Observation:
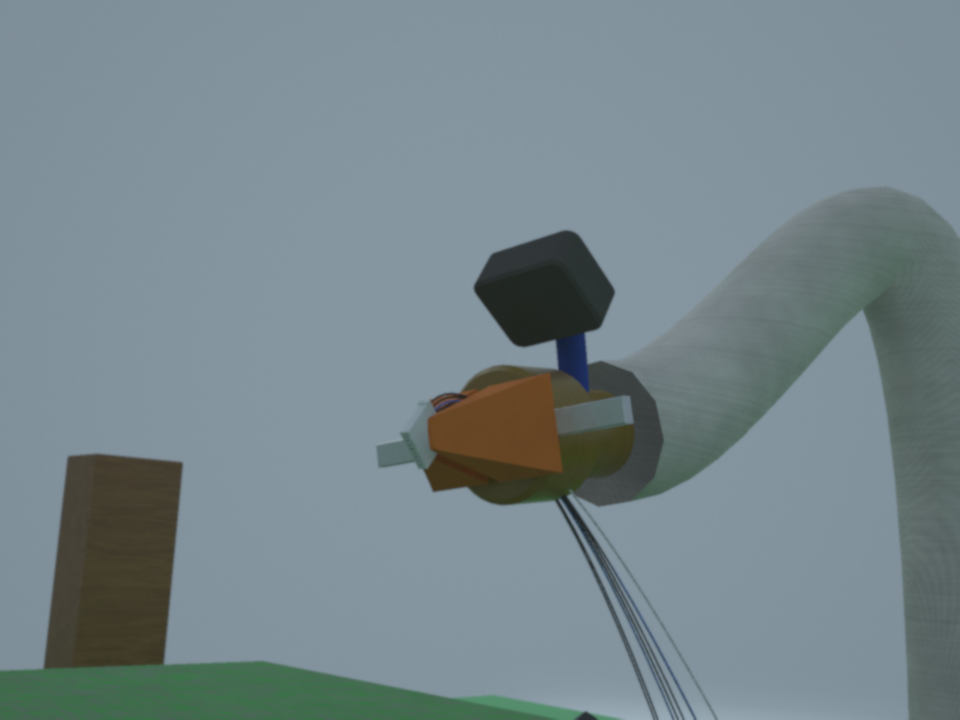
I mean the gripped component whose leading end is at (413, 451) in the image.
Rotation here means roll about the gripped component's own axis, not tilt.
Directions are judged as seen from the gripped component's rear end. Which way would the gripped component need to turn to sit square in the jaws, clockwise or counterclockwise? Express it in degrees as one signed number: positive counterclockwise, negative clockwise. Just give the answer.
-9
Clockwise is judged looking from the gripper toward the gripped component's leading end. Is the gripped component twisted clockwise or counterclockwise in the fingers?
counterclockwise
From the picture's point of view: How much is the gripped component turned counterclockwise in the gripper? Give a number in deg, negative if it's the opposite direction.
-9
